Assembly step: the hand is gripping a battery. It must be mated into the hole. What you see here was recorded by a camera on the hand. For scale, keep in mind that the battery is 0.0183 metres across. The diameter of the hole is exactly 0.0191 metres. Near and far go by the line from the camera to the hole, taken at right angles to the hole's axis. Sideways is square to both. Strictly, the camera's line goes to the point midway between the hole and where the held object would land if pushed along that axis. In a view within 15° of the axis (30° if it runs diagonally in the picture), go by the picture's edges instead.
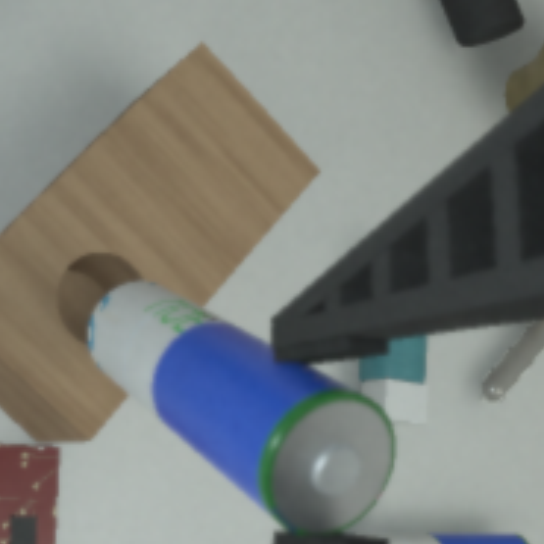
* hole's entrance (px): (103, 300)
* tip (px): (136, 331)
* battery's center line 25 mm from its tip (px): (194, 371)
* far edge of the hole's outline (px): (145, 285)
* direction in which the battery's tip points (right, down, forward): [-0.41, -0.35, 0.84]
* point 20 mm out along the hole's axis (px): (142, 283)
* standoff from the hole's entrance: 17.7 mm
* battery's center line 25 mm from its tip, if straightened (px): (197, 313)
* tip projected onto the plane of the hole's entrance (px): (102, 342)
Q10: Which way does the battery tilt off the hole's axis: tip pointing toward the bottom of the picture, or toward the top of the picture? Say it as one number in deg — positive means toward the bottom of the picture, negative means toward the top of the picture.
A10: -19
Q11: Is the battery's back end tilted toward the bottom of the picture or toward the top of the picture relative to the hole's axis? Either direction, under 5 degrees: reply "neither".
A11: down
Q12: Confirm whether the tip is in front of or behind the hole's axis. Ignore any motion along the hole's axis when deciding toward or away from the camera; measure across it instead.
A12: in front
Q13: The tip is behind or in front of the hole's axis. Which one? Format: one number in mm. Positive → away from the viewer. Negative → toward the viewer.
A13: -3.2
